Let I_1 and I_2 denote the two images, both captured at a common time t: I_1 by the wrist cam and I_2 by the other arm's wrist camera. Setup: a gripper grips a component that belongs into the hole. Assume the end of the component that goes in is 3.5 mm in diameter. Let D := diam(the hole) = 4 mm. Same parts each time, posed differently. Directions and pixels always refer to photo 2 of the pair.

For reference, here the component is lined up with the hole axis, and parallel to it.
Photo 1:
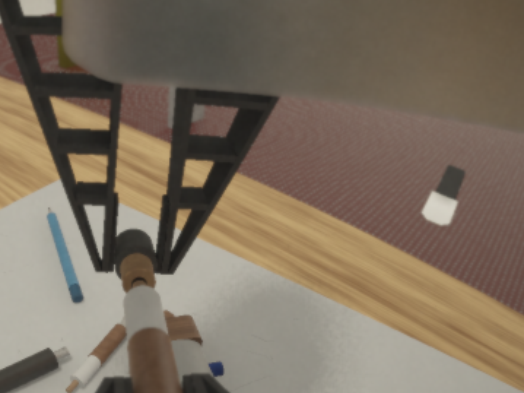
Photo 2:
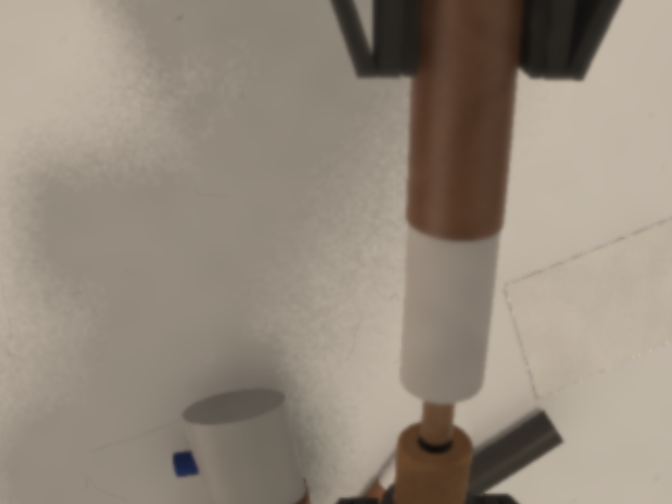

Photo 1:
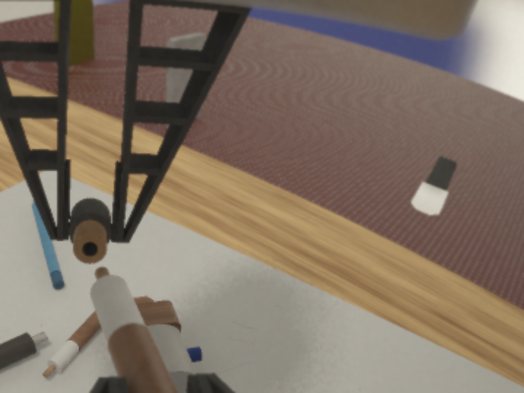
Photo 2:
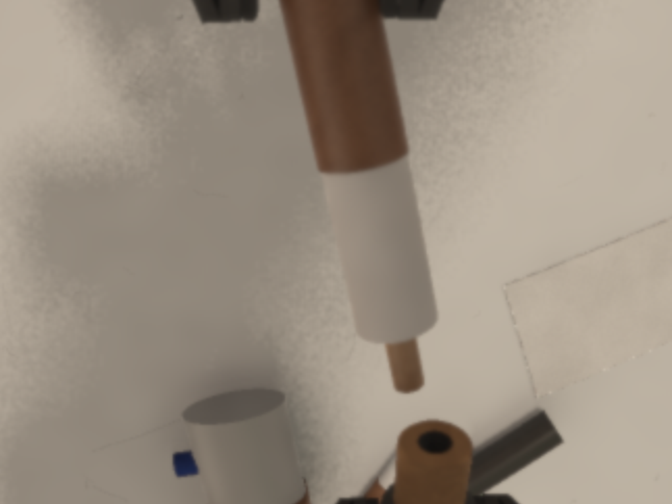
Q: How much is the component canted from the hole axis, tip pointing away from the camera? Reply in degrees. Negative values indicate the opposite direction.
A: -4.1

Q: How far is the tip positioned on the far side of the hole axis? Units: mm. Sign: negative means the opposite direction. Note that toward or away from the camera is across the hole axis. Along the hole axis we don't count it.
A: 3.1

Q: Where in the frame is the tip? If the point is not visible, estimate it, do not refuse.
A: (409, 384)

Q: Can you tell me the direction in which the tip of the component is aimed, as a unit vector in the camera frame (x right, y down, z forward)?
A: [0.21, 0.90, 0.38]

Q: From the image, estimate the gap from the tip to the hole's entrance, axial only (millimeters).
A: 5.4 mm

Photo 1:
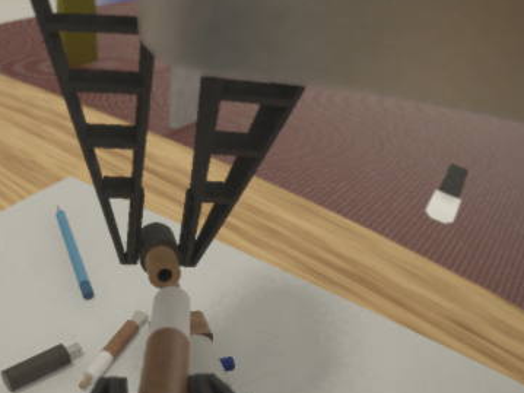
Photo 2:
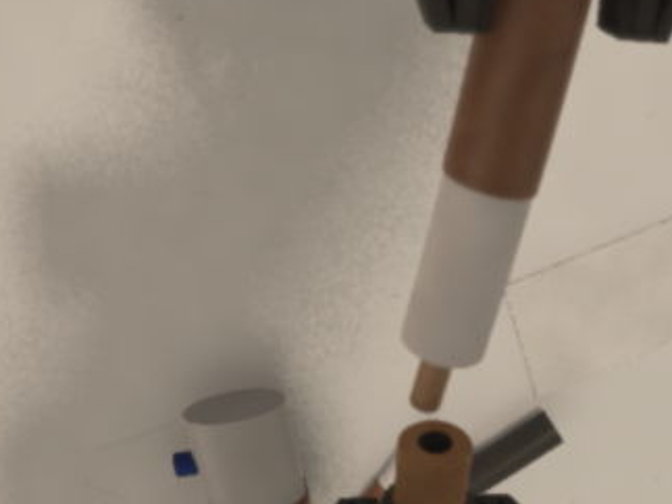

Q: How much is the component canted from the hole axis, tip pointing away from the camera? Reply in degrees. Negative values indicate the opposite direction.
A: -2.1

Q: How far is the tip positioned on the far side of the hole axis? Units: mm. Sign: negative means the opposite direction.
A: 0.1

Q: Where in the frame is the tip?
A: (424, 403)

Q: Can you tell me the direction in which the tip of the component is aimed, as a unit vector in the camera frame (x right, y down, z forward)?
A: [-0.18, 0.87, 0.47]

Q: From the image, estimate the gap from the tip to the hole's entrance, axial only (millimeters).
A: 5.3 mm

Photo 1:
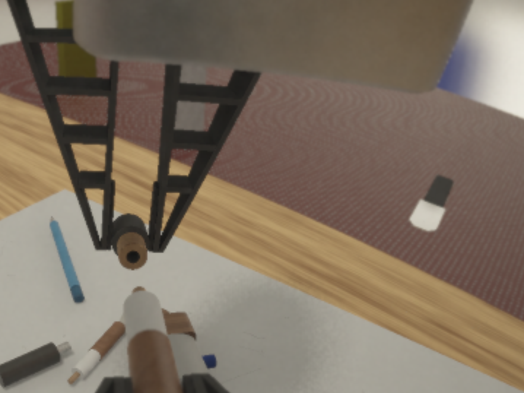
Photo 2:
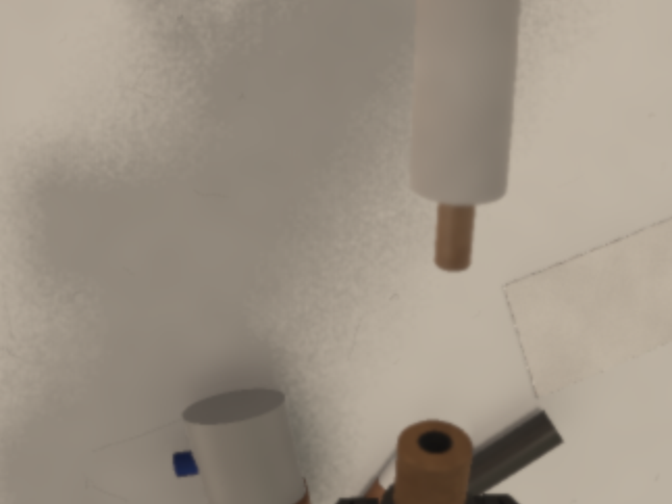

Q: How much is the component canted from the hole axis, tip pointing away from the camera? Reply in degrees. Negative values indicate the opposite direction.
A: 0.1

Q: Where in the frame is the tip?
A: (452, 263)

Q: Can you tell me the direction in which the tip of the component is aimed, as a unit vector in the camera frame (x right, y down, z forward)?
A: [0.00, 0.87, 0.48]

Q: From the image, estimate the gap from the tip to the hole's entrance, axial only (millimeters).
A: 22.6 mm

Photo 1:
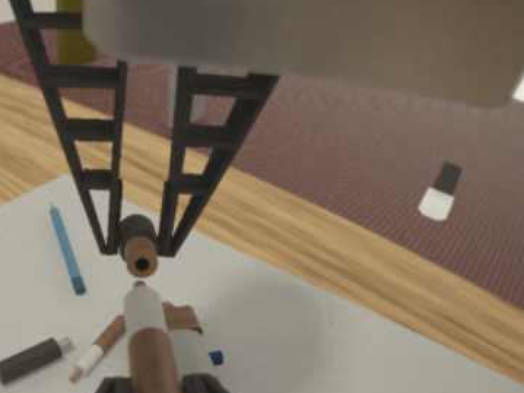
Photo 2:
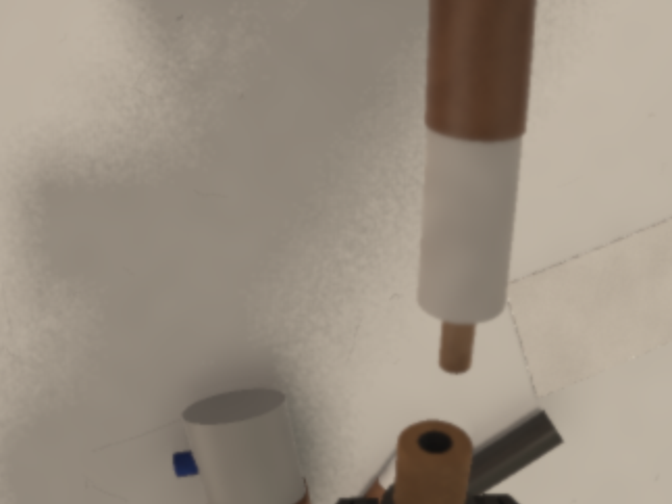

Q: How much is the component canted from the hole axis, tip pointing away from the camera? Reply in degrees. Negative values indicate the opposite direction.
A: 0.0

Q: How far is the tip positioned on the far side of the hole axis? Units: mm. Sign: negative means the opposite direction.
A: 1.4

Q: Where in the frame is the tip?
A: (454, 364)

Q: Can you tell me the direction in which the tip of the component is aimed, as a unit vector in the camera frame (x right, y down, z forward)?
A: [0.00, 0.88, 0.48]

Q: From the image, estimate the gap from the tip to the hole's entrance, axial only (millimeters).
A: 9.8 mm
